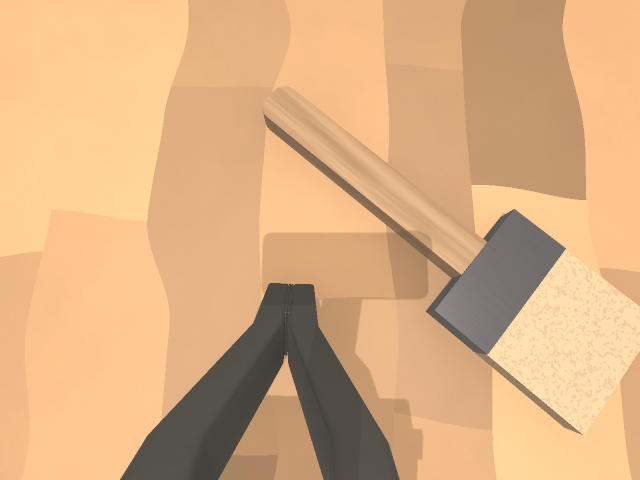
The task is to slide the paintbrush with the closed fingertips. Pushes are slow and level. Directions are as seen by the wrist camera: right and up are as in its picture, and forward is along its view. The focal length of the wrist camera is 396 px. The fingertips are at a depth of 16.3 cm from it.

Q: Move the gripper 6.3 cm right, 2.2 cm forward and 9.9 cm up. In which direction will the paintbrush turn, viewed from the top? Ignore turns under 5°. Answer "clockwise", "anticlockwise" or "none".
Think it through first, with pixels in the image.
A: The push goes from [291, 303] to [429, 84].
In the image, it goes mostly up.
The center of mass is at [471, 262].
The push's line passes left of the center of mass.
Pushing up, left of the center of mass, turns it clockwise.
Answer: clockwise

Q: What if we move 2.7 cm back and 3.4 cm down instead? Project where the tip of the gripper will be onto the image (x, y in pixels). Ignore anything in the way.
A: [285, 415]

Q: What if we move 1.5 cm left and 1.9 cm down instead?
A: [254, 350]
